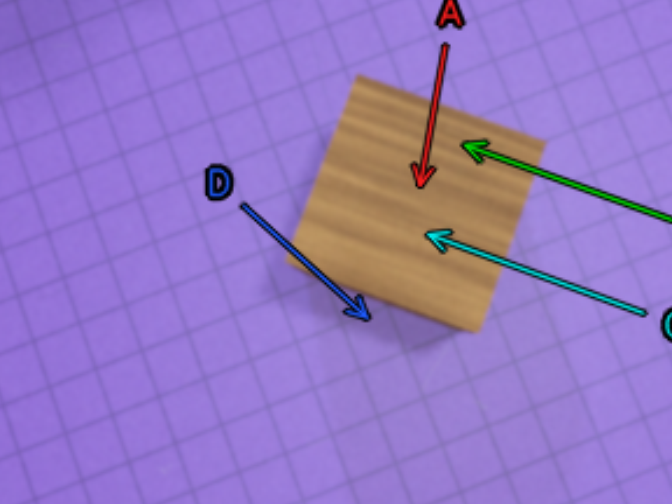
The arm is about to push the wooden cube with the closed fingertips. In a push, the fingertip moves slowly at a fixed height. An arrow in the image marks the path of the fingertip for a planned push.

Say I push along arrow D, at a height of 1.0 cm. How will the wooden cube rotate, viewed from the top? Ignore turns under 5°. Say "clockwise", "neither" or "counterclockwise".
counterclockwise
